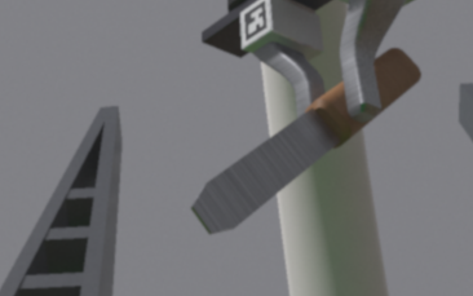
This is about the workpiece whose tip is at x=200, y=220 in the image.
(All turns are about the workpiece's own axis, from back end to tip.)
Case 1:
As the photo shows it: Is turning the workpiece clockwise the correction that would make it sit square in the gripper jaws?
yes
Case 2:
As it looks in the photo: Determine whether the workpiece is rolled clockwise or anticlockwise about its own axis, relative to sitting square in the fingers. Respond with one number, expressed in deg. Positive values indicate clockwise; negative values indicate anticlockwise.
-11
